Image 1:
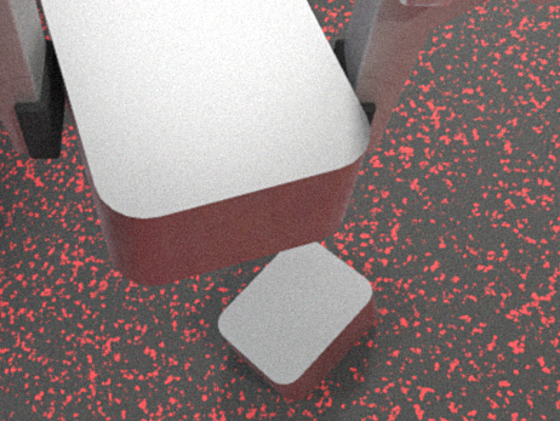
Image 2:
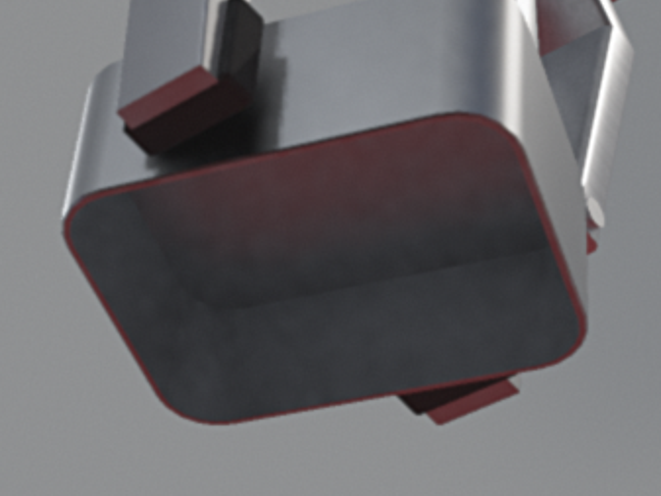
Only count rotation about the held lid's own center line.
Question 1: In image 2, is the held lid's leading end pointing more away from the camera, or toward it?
Toward

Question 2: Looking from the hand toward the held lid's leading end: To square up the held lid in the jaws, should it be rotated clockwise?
Yes

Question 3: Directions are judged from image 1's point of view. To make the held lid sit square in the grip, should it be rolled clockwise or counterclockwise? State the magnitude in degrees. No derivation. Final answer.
Clockwise, 17°
